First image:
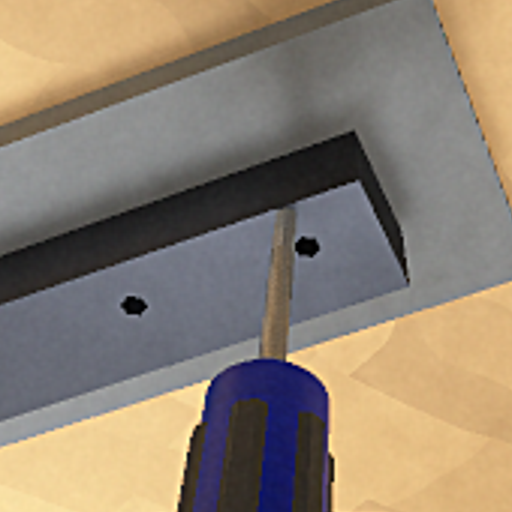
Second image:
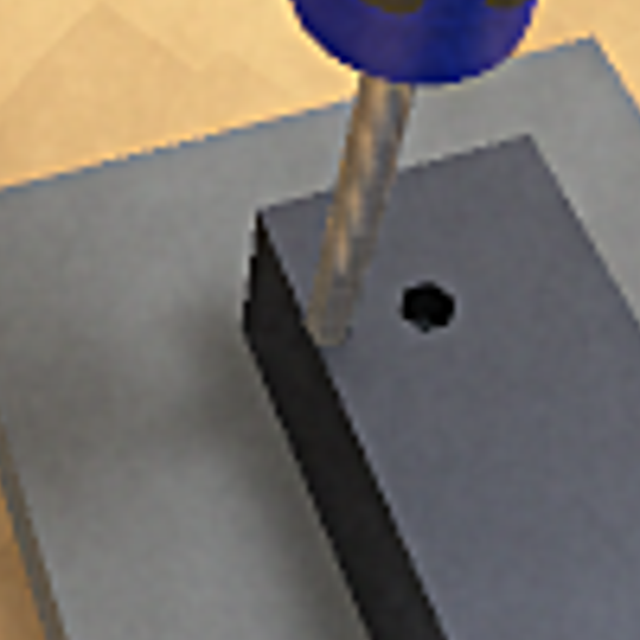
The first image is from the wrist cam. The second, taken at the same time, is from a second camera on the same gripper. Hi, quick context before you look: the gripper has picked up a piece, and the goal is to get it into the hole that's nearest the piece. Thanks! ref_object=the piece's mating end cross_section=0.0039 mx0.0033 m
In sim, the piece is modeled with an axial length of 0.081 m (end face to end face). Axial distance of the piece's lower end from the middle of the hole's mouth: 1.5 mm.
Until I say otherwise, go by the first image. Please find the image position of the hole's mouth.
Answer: [307, 247]
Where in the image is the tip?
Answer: [286, 215]
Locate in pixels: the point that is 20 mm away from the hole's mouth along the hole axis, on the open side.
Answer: [307, 329]
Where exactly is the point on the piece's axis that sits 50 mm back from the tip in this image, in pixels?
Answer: [260, 473]
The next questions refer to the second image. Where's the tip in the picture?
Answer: [329, 327]
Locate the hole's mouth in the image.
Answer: [427, 307]
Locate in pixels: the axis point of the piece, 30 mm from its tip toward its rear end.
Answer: [389, 77]
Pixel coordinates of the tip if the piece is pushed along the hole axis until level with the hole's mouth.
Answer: [326, 339]
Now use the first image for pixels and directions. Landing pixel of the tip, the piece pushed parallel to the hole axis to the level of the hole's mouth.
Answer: [286, 210]
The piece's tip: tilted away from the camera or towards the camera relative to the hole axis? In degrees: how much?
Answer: towards, 2°
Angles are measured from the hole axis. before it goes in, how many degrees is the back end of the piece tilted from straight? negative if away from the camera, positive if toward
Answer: -2°
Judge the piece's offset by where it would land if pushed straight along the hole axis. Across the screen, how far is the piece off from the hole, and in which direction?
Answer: 3.5 mm to the left
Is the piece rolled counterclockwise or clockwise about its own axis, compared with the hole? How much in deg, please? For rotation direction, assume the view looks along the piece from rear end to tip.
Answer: Unclear from this view: somewhere between 44° clockwise and 13° clockwise. A closer look or another angle would help.
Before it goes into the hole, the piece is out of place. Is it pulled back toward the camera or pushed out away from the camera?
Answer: Pulled back
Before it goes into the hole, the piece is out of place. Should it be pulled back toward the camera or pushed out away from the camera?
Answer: Pushed out
